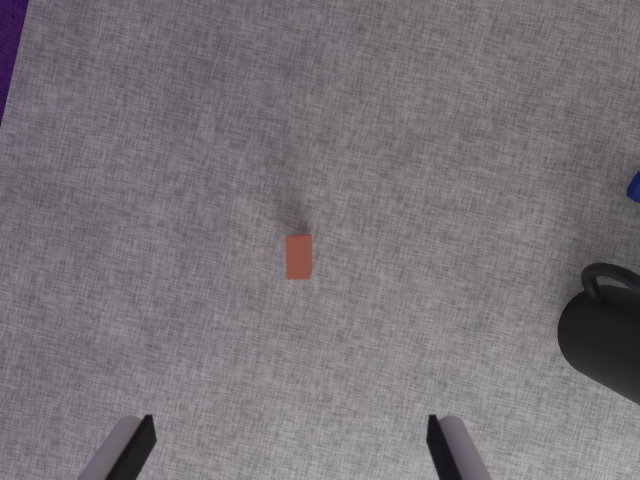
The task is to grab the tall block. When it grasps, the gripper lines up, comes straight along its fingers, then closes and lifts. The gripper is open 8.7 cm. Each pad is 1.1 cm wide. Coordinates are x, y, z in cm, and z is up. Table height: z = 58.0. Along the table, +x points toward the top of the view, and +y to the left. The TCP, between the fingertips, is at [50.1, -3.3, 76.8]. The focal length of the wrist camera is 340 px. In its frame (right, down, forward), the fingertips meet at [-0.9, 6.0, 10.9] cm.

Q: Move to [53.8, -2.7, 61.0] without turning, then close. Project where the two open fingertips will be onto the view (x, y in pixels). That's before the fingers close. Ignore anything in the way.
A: [245, 262] and [356, 262]

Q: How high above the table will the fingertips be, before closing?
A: 3.0 cm

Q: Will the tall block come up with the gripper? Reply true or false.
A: true

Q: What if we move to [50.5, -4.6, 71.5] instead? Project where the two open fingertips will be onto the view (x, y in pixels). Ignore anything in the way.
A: [238, 353] and [421, 353]

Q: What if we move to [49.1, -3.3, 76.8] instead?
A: [155, 457] and [426, 457]

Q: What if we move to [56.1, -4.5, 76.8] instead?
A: [192, 238] and [468, 237]

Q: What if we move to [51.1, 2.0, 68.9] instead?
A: [129, 326] and [286, 325]
